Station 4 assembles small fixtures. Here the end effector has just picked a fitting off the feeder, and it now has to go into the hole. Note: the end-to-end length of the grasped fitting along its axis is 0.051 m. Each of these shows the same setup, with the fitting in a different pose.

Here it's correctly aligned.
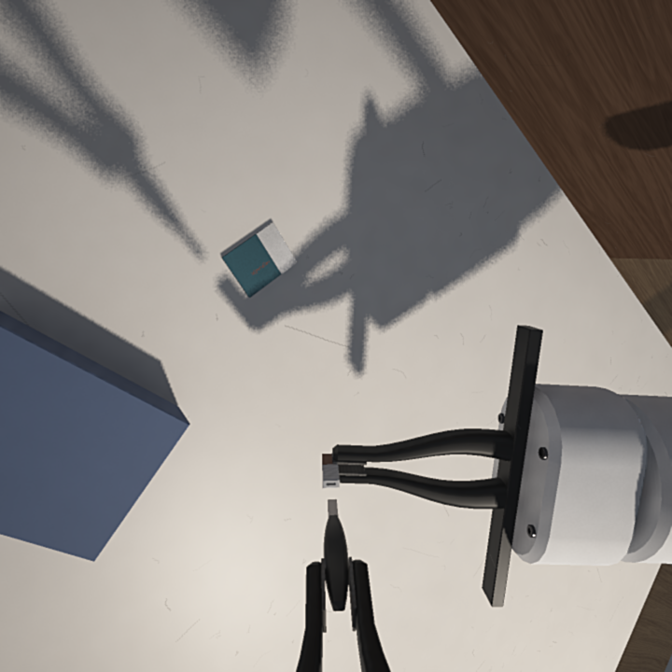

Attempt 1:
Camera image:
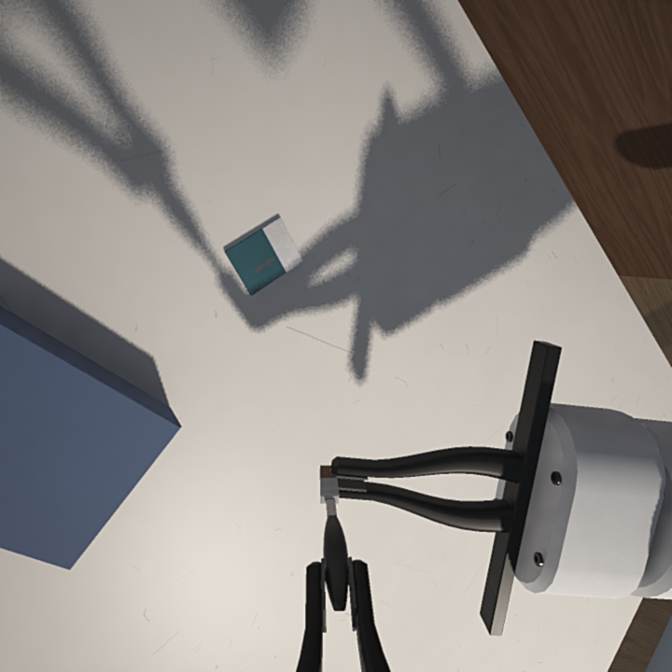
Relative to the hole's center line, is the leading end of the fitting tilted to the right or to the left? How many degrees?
1° left
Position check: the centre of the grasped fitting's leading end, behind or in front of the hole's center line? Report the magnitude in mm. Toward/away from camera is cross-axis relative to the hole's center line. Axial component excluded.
0.0 mm
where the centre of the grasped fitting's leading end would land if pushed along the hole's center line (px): (330, 499)

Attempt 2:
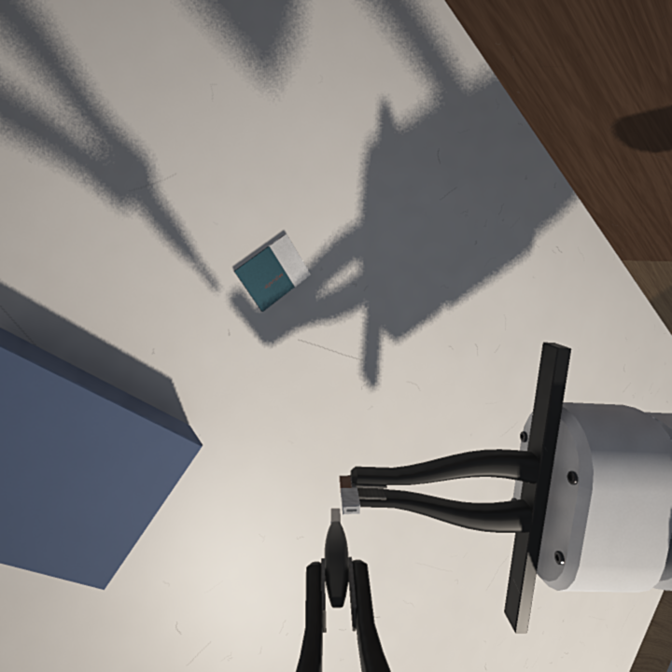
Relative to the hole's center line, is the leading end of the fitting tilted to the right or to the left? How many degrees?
1° right
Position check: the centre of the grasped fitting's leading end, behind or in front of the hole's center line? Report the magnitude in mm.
3.3 mm in front
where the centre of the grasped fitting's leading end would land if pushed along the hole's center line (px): (335, 504)

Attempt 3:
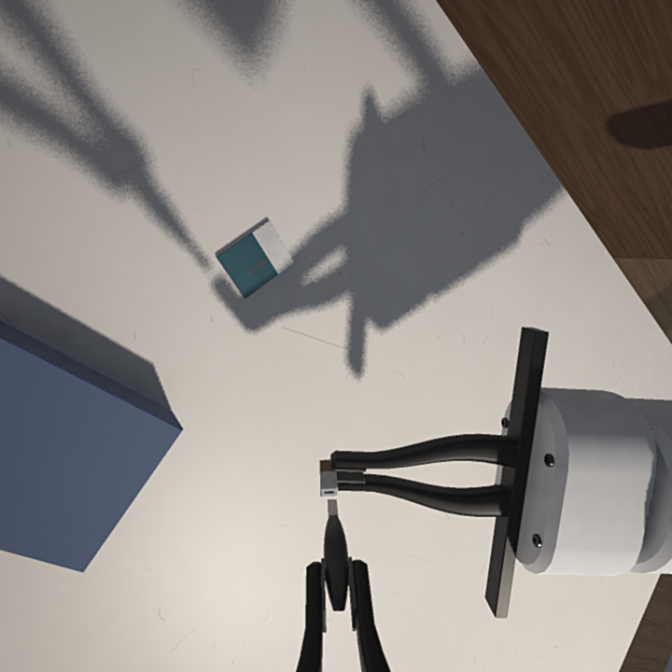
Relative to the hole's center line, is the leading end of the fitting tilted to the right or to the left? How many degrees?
0°
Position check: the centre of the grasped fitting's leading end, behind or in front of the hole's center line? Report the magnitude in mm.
0.2 mm behind
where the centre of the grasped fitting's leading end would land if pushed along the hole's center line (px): (331, 492)

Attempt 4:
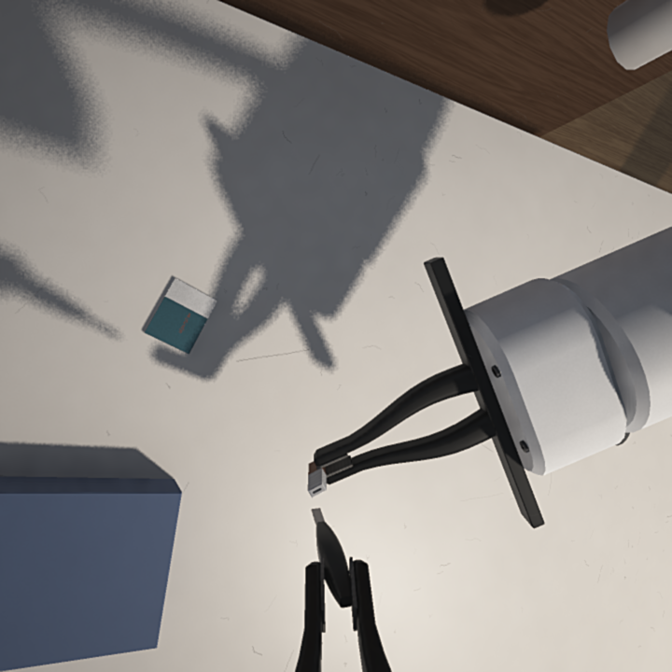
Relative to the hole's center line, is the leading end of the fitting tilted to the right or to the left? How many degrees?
9° left
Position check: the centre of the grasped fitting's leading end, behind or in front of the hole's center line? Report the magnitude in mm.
0.9 mm in front
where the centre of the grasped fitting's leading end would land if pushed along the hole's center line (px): (315, 488)

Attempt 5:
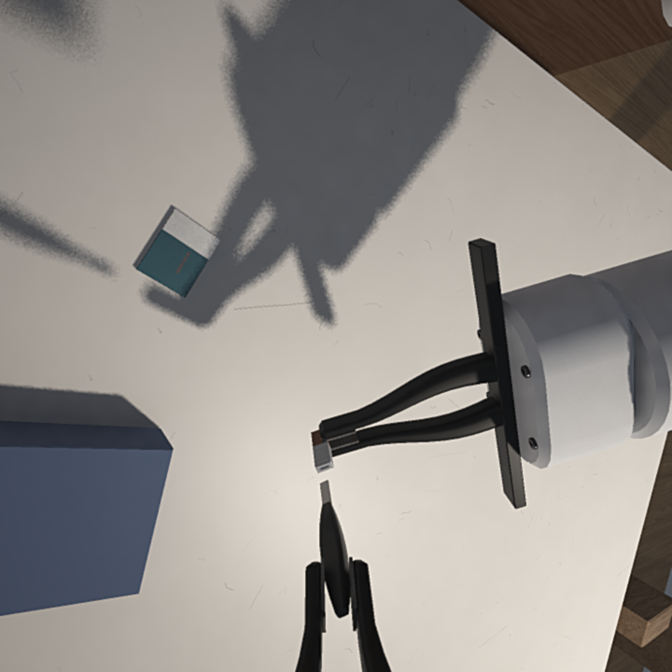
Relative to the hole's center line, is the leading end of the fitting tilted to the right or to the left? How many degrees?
0°
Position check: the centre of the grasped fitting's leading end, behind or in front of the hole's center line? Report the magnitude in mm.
2.6 mm in front
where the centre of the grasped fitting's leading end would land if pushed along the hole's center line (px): (321, 462)

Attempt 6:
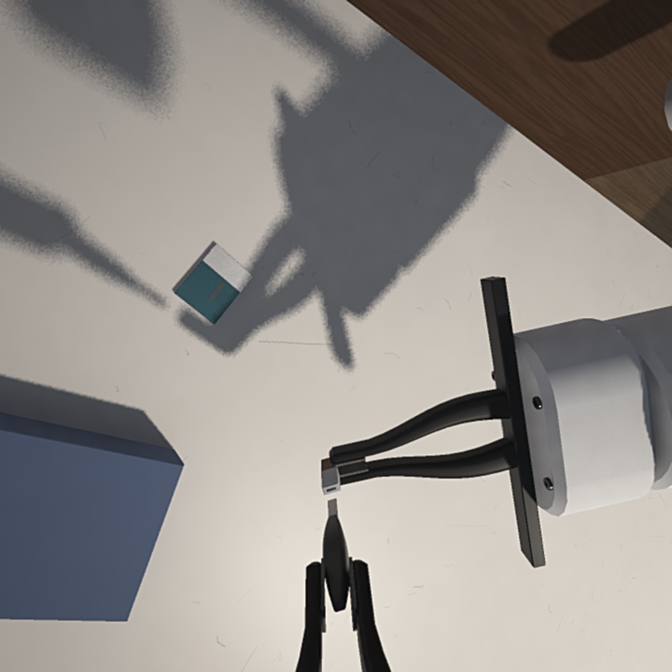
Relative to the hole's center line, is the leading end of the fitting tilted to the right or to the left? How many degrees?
0°
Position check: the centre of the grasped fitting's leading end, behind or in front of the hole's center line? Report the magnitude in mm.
0.2 mm behind
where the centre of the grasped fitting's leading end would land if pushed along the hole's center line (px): (331, 489)

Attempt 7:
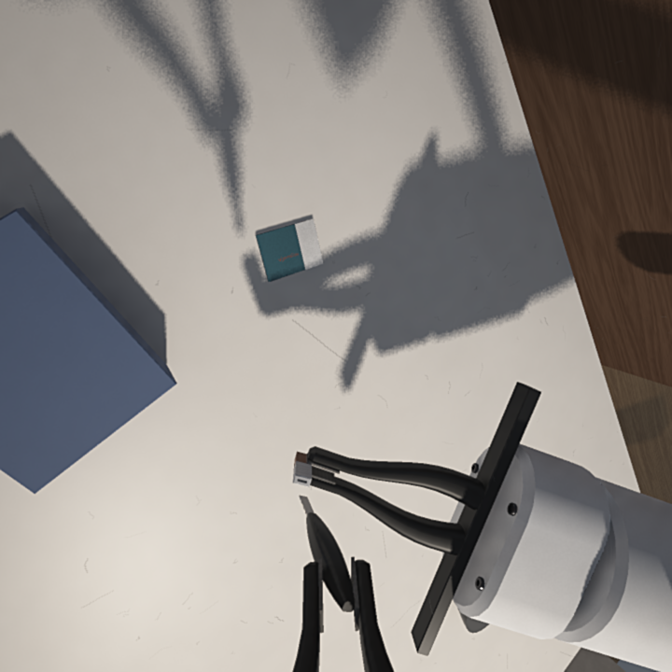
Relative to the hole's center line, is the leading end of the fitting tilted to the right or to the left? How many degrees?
15° left
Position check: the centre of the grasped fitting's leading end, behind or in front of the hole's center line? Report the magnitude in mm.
0.9 mm behind
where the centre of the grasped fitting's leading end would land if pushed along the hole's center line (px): (303, 483)
